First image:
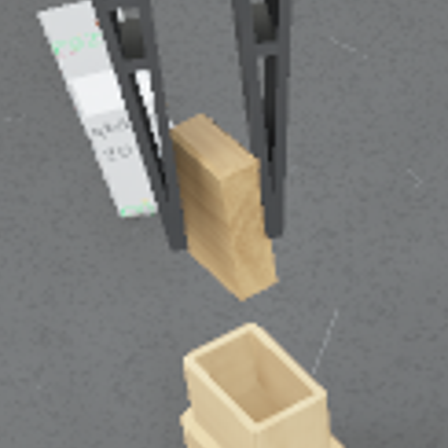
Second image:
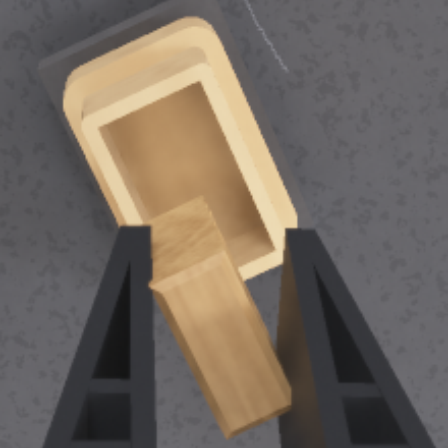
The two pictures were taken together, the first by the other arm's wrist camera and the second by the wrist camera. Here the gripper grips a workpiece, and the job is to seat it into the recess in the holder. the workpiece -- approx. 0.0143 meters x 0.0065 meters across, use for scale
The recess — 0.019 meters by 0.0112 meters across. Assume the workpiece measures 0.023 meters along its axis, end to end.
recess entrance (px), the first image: [253, 376]
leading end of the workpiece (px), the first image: [233, 271]
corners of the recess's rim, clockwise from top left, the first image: [192, 359], [250, 330], [315, 393], [256, 424]
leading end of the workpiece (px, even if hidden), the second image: [203, 277]
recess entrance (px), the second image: [188, 190]
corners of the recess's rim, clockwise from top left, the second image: [97, 127], [200, 80], [276, 250], [177, 295]
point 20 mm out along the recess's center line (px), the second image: [199, 237]
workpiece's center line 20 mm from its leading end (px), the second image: [222, 339]
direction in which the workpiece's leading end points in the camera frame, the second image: [-0.10, -0.35, 0.93]
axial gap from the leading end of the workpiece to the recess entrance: 17.3 mm
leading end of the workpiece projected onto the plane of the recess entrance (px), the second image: [193, 233]
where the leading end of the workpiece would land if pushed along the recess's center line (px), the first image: [246, 358]

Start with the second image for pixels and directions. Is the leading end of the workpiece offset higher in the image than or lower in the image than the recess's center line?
lower

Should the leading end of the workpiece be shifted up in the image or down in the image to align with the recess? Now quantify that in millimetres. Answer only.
up, 4.4 mm

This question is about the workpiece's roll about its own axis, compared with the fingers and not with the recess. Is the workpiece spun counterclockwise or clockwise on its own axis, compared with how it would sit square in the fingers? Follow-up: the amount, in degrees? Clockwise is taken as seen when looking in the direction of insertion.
counterclockwise, 27°
